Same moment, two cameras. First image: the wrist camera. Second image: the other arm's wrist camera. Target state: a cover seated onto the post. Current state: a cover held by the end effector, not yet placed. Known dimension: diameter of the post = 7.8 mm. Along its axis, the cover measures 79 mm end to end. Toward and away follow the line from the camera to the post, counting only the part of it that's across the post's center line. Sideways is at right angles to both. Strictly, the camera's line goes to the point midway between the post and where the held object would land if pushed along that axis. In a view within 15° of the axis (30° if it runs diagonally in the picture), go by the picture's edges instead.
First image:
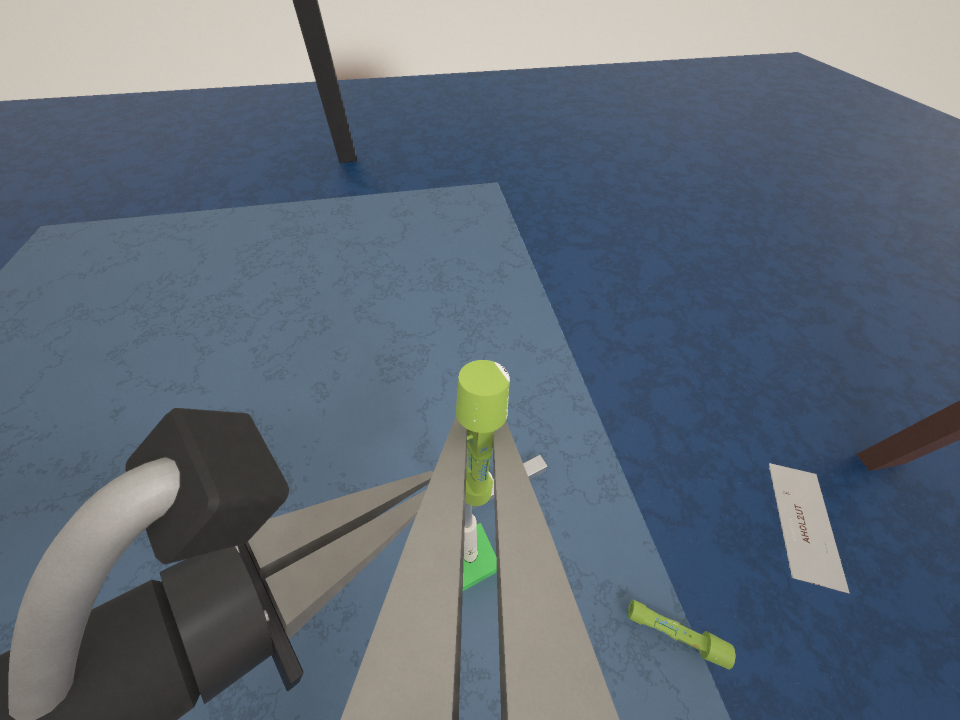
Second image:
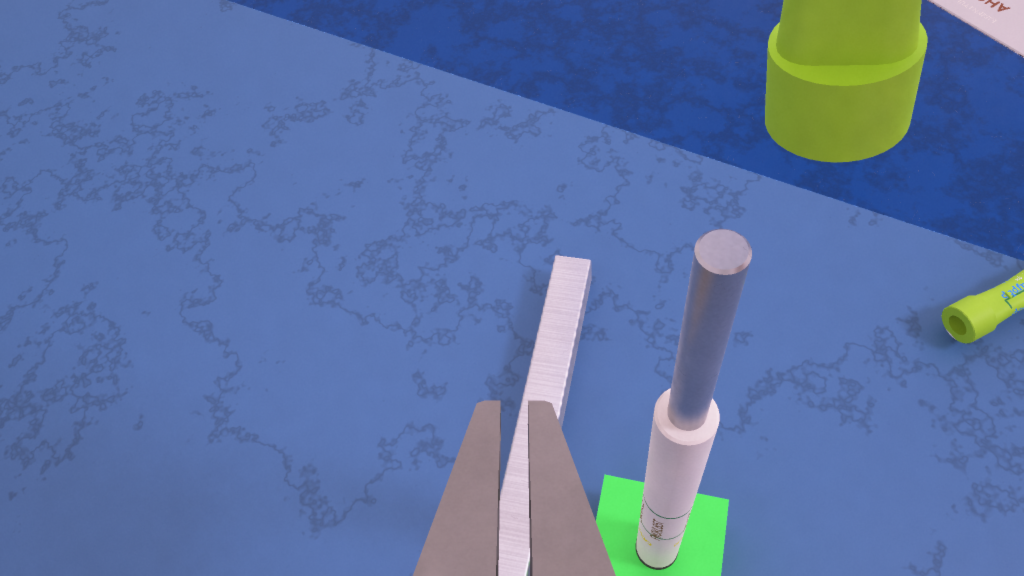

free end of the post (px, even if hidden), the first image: (463, 493)
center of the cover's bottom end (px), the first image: (475, 491)
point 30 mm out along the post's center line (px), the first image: (461, 473)
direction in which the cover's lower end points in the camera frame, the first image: [-0.04, 0.74, 0.67]
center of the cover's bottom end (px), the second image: (835, 118)
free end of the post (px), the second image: (723, 249)
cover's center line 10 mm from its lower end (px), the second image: (845, 41)
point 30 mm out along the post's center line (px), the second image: (759, 89)
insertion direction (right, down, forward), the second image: [0.10, 0.53, 0.84]
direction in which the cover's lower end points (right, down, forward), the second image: [0.20, 0.64, 0.74]
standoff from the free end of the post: 23.7 mm
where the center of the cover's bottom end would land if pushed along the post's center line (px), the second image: (793, 239)
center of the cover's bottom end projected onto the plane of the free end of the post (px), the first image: (476, 506)
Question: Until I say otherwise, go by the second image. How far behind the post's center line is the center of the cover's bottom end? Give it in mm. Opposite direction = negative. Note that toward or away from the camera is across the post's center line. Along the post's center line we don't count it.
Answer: 4.4
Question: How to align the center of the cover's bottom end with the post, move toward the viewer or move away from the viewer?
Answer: toward
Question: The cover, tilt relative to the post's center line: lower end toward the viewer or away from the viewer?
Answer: toward
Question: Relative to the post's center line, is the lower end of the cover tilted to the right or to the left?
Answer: right
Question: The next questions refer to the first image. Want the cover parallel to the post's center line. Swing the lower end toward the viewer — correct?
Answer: no
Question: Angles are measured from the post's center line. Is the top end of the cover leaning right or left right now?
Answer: Right
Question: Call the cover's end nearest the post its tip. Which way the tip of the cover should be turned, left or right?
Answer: It should be turned to the right.
